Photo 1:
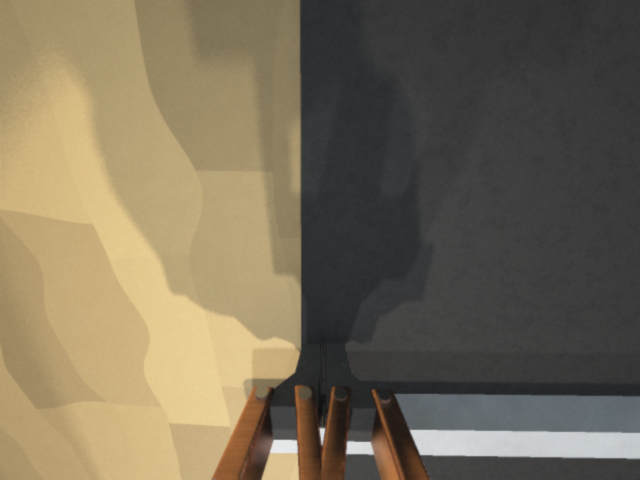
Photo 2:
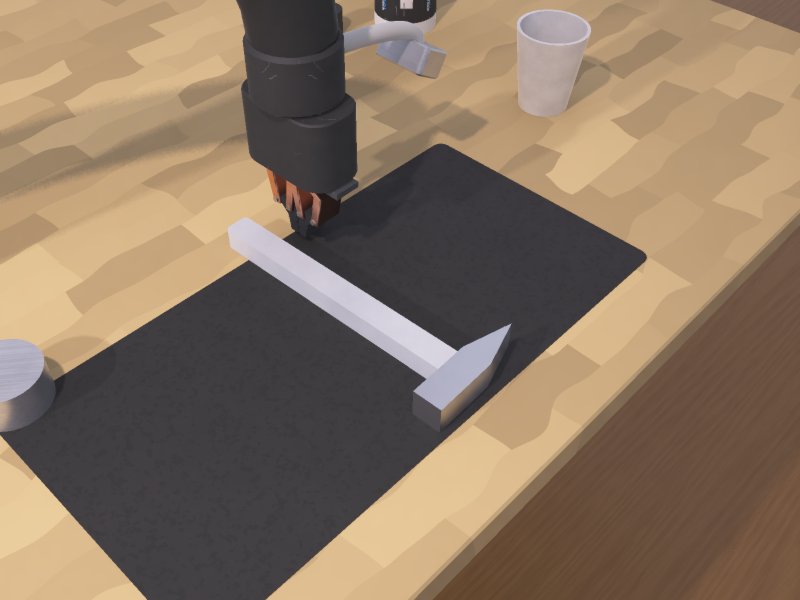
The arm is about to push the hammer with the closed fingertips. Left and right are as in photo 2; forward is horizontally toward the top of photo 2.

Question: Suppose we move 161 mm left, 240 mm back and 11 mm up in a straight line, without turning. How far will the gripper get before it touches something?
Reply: About 21 mm
